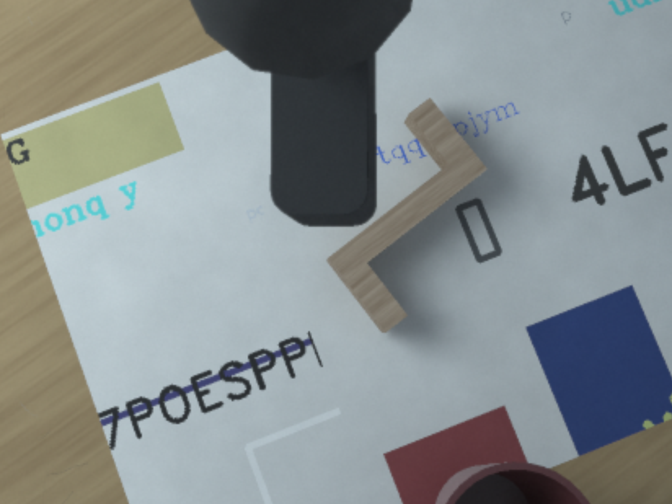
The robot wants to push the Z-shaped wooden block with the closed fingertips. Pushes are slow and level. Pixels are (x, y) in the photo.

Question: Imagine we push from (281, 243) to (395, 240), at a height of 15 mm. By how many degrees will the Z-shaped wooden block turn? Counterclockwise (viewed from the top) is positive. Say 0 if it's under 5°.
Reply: 24

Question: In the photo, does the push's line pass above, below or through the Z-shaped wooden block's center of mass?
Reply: Below it

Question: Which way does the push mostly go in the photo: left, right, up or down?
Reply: right
